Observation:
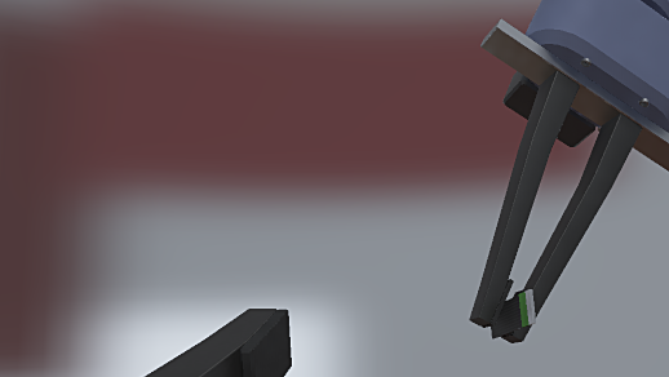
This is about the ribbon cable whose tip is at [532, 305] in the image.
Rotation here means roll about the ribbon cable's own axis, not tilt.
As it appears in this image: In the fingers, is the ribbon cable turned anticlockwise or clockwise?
anticlockwise
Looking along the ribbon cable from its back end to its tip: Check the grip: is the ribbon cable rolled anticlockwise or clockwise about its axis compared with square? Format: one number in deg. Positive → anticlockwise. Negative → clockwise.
-29
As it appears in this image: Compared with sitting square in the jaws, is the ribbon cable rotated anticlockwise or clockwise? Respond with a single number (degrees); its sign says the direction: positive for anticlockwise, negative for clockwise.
29
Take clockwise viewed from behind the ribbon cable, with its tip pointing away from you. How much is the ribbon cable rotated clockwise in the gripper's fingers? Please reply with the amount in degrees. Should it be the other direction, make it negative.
29
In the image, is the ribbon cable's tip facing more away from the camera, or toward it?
toward
